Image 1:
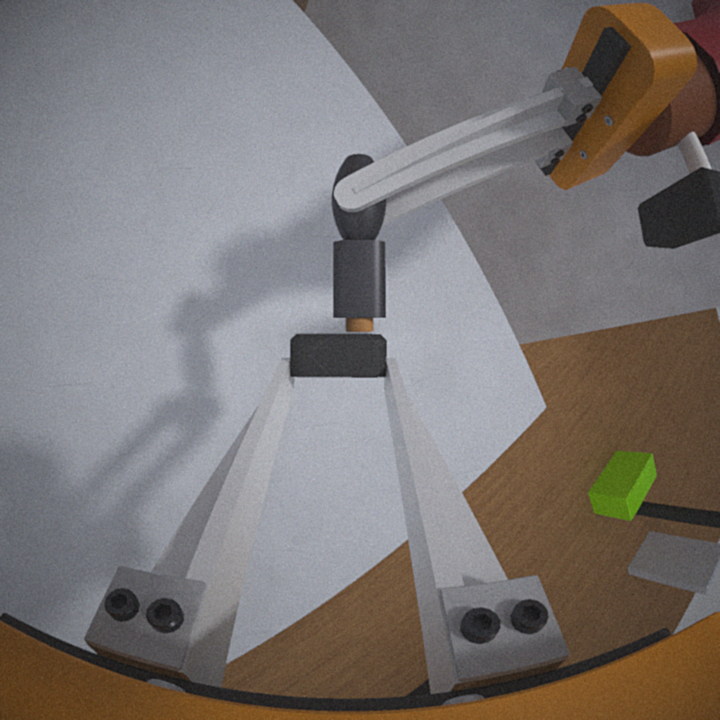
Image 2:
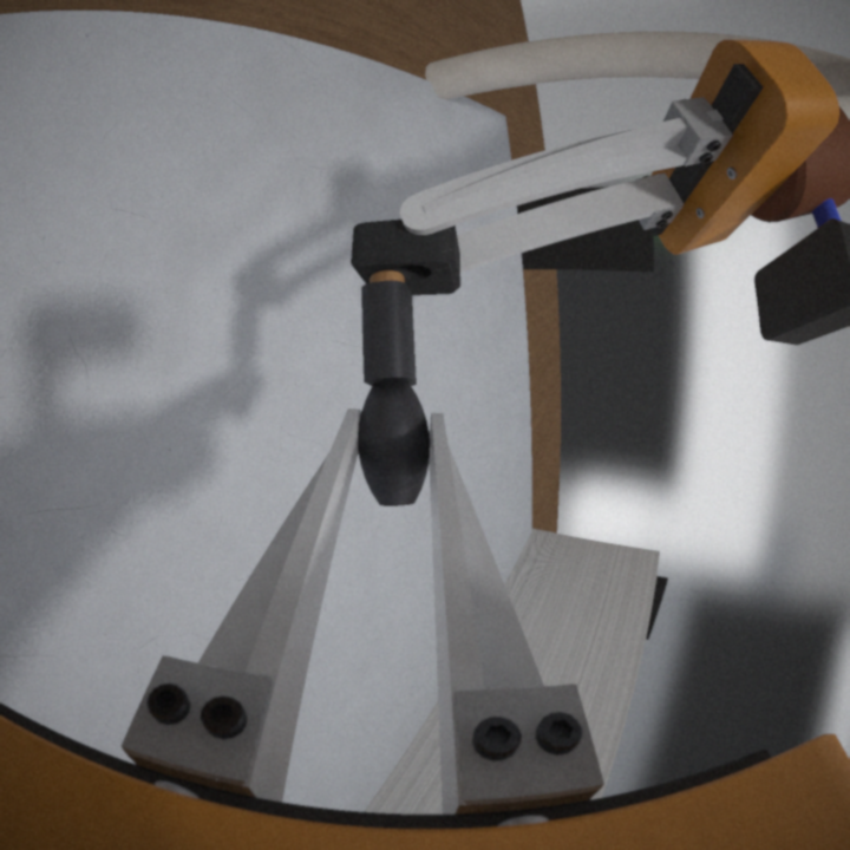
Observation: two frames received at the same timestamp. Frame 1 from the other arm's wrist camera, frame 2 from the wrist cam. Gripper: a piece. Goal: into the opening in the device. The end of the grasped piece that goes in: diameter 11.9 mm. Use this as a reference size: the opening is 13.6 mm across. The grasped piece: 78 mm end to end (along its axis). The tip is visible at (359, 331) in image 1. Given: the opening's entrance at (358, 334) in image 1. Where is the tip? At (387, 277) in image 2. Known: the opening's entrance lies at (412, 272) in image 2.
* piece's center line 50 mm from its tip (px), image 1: (359, 216)
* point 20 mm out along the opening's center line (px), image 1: (358, 285)
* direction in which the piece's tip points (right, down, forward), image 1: [0.00, 0.99, 0.10]
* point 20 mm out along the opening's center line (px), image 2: (411, 326)
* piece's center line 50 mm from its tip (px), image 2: (392, 419)
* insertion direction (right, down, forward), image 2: [0.01, -1.00, 0.06]
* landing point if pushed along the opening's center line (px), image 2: (387, 273)
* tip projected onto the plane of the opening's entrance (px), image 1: (359, 335)
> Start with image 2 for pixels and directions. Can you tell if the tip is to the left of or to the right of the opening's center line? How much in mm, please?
left, 9 mm
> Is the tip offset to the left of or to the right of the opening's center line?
left
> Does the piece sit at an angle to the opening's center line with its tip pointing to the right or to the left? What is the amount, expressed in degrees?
left, 4°
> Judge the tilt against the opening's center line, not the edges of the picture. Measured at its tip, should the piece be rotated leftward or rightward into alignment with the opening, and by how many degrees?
Rightward, 4°
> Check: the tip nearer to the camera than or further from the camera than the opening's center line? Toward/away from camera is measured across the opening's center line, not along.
further
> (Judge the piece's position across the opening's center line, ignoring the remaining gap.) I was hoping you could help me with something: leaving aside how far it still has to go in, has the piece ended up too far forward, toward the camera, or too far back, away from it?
back
